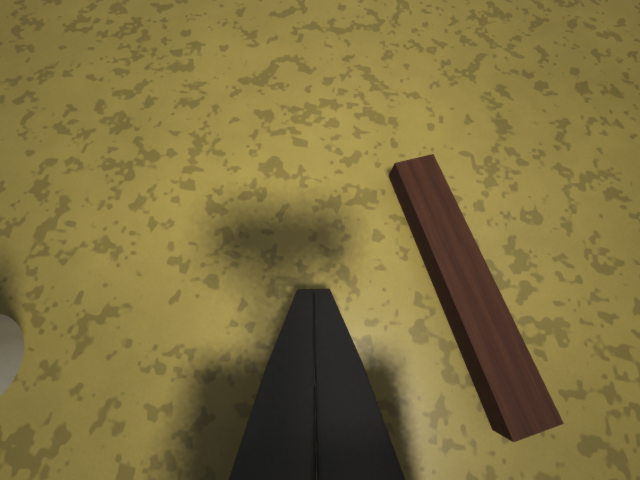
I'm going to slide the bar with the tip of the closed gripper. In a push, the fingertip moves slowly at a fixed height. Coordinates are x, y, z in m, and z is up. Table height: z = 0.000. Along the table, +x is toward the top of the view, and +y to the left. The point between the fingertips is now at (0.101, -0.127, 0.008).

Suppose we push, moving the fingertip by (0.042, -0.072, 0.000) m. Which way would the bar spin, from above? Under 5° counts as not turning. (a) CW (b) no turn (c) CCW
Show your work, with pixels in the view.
The push goes from (313, 294) to (455, 209).
In the view, it goes mostly right.
The center of mass is at (459, 276).
The push's line passes above the center of mass.
Pushing right, above the center of mass, turns it clockwise.
Answer: a

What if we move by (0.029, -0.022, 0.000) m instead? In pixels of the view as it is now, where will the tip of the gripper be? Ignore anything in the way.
(359, 233)

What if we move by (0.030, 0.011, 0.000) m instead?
(292, 231)
